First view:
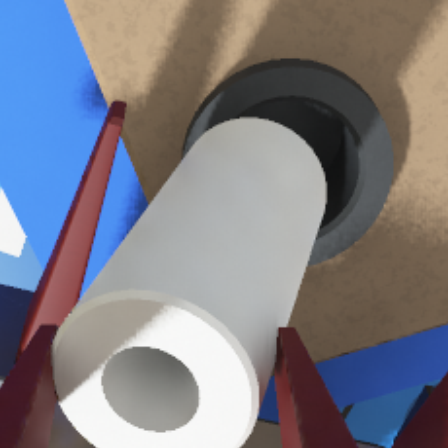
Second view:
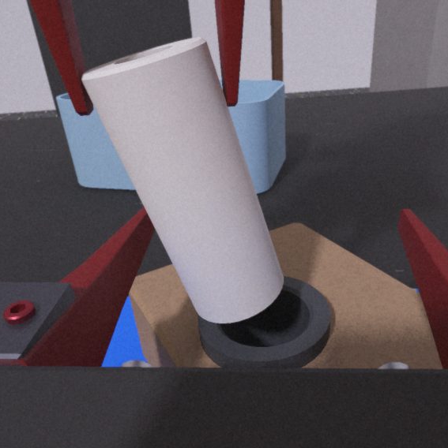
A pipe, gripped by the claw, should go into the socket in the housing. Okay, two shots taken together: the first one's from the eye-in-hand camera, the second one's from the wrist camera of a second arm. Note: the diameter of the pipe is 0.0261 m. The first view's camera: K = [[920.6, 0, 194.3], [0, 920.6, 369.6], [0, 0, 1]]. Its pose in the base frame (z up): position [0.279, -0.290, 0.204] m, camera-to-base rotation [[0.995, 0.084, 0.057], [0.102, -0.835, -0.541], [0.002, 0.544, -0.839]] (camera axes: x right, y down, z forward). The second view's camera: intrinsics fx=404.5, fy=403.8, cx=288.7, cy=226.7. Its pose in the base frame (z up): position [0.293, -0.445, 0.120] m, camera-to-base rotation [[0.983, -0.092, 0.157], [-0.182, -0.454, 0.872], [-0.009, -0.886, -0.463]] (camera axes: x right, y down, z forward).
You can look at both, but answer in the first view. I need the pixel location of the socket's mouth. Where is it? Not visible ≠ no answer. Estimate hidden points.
(287, 174)

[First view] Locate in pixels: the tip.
(252, 191)

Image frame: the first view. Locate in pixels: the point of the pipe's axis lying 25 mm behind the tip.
(221, 252)

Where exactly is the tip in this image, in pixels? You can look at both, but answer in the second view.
(239, 288)

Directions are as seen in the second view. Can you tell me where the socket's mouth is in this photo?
(264, 311)

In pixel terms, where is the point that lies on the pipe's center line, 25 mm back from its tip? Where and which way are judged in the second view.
(208, 214)

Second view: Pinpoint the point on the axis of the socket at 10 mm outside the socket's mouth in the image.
(263, 284)

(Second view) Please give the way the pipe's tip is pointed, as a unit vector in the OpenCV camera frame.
[0.24, 0.83, 0.51]

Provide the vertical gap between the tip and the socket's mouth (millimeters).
9.4

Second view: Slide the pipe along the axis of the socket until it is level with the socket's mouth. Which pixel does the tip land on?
(241, 315)

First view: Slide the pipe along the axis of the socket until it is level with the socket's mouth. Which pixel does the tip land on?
(249, 171)

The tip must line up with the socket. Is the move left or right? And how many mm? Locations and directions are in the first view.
6.7 mm right

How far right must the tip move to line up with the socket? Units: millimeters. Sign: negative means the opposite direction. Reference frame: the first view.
6.7

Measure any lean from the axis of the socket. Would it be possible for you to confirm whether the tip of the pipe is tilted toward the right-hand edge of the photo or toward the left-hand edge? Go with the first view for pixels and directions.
It is tilted toward the right-hand edge.

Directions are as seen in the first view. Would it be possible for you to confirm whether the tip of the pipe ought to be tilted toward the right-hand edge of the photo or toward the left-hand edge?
It ought to be tilted toward the left-hand edge.
